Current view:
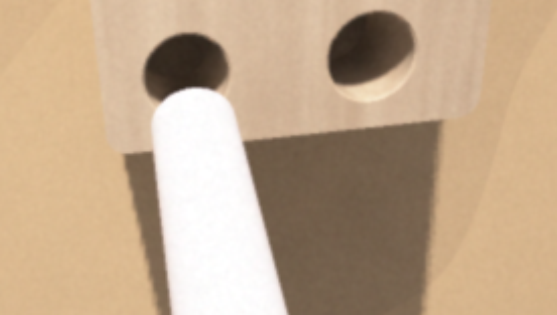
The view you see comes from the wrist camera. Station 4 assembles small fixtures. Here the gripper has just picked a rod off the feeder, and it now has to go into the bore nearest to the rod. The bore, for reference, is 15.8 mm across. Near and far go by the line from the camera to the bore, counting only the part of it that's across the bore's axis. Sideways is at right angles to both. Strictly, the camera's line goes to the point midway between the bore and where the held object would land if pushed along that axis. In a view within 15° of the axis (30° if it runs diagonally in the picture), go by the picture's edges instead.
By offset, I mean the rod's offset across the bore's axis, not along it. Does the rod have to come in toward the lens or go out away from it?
in

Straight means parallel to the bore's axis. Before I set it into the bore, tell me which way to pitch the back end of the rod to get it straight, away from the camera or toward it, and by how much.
Toward the camera by 14°

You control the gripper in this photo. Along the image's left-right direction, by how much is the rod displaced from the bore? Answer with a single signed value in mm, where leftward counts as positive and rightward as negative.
+1.6 mm
